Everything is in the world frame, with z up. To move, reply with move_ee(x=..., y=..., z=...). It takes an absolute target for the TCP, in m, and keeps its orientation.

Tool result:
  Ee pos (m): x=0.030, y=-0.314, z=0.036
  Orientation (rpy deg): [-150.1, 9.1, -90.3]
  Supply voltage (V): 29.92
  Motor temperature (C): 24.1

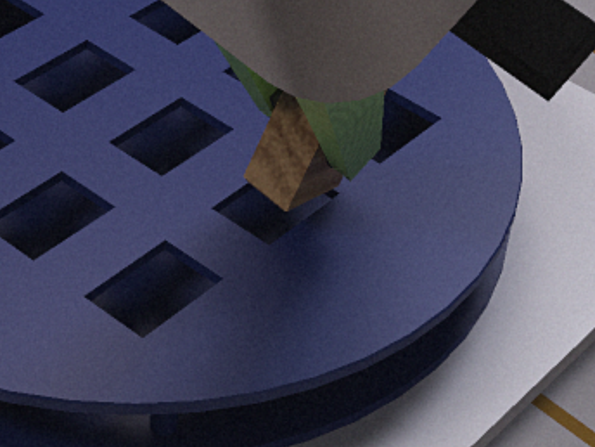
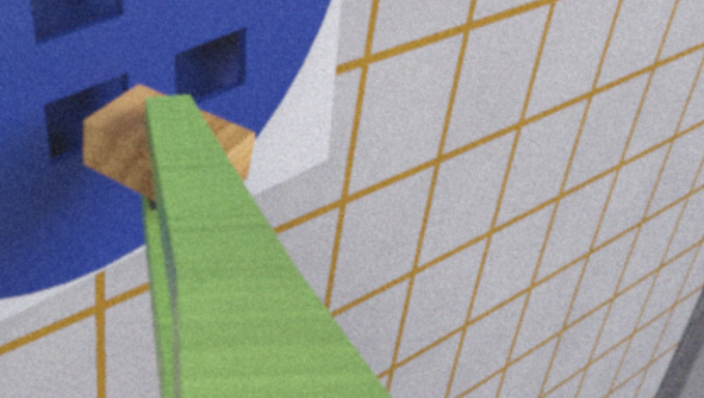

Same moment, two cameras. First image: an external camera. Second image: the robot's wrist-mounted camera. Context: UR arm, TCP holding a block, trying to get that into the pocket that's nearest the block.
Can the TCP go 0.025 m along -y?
move_ee(x=0.030, y=-0.339, z=0.036)

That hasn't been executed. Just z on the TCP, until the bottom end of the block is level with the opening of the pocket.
move_ee(x=0.030, y=-0.314, z=0.033)

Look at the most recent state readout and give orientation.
[-150.1, 9.1, -90.3]
